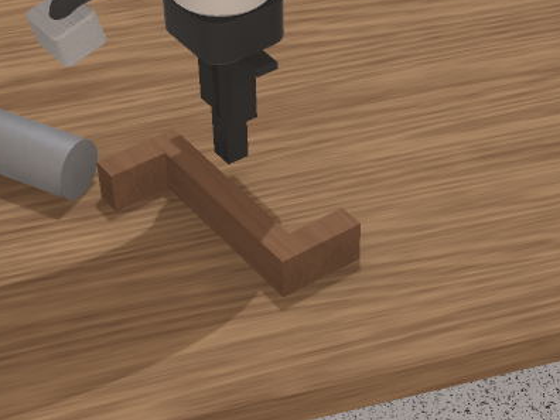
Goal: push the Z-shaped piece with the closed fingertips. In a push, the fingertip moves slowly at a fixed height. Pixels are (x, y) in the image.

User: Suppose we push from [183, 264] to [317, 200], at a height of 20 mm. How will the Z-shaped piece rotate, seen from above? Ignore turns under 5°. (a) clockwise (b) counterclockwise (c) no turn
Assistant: b
